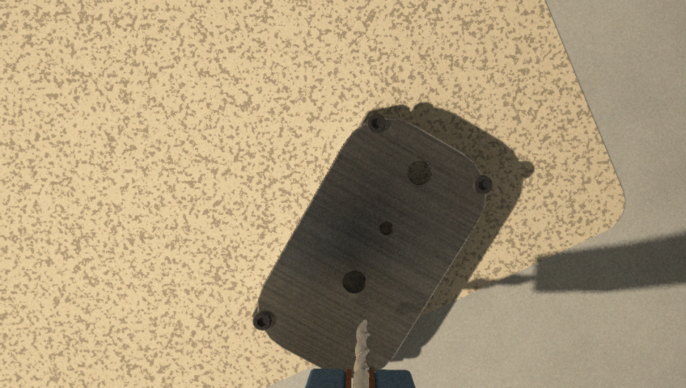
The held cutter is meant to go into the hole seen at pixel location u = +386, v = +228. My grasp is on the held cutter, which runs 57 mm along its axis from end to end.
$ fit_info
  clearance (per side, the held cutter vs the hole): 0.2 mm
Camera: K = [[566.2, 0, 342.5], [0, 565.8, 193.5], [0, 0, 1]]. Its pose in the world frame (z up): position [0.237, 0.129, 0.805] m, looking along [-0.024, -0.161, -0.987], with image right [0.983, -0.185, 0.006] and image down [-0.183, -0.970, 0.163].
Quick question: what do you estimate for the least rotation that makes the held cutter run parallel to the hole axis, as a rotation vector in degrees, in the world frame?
[-1, 3, 0]
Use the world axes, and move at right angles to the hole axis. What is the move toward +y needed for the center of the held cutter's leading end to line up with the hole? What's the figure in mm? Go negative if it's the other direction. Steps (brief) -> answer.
Move to the right ≈ 13.2 mm, along [1.00, 0.02, 0.00]
Move further from the camera ≈ -26.2 mm, along [0.02, -1.00, 0.00]
y: 13.2 × 0.02 + -26.2 × -1.0 = 26.5 mm
=> 26.5
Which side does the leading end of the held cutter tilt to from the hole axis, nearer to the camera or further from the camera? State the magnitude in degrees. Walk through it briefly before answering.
If it were straight, the held cutter would be seen about 23° from end-on
It's seen about 24° from end-on
Its tail end leans 24 - 23 = 1° further from the camera, so its leading end points nearer to the camera
=> nearer, 1 degree
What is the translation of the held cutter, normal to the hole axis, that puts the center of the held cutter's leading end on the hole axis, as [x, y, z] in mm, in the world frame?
[12.8, 26.5, 0.0]
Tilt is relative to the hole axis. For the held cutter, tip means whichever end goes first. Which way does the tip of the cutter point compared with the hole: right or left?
Right
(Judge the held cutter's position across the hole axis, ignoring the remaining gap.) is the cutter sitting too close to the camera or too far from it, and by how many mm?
too far from the camera, 26.2 mm
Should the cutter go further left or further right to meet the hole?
right
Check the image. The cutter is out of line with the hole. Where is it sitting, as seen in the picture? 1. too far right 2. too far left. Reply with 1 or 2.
2
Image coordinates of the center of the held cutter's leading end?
(363, 325)
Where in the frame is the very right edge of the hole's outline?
(393, 226)
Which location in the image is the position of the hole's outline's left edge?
(379, 229)
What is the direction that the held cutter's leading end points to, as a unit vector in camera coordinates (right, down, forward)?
[0.05, -0.18, 0.98]
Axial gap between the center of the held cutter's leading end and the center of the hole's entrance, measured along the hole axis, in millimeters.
Hard to tell from nearly end-on: about 0 to 18 mm. A side view would help.
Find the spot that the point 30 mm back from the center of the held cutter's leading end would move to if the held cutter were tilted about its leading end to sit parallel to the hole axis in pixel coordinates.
(368, 371)
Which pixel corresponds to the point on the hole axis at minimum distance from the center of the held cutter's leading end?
(389, 236)
